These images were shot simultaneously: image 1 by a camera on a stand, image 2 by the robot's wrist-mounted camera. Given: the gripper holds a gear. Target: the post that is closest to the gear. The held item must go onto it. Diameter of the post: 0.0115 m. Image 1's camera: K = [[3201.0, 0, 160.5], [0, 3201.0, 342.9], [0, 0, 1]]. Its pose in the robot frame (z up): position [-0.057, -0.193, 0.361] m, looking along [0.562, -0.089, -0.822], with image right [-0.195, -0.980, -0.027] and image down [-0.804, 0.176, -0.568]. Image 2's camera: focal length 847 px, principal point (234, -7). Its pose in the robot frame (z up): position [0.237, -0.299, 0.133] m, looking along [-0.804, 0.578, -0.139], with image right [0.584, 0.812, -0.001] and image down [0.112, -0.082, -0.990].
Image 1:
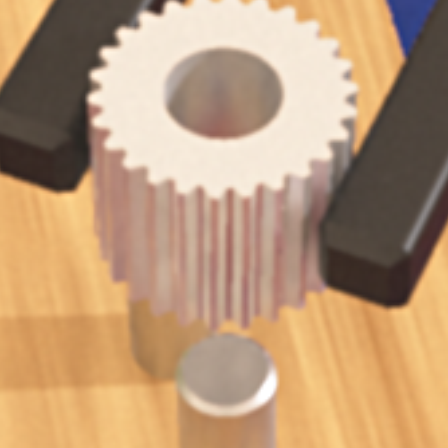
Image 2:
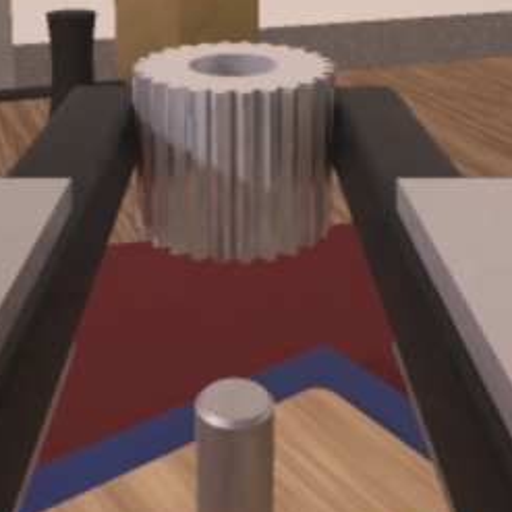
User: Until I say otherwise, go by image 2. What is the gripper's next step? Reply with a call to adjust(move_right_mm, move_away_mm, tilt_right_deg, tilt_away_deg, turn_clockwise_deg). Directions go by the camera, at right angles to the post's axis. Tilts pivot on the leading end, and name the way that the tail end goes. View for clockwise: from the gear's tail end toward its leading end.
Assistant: adjust(0.0, -0.3, 0, 2, 0)
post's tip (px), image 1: (225, 370)
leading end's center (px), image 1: (222, 228)
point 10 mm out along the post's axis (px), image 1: (225, 320)
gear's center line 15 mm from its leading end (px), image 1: (222, 138)
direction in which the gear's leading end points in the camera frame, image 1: [0.01, 0.59, 0.81]
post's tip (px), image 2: (234, 398)
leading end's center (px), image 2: (234, 216)
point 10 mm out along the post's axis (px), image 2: (234, 334)
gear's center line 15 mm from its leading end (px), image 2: (234, 114)
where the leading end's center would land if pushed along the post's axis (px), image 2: (234, 397)
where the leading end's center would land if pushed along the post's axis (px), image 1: (224, 372)
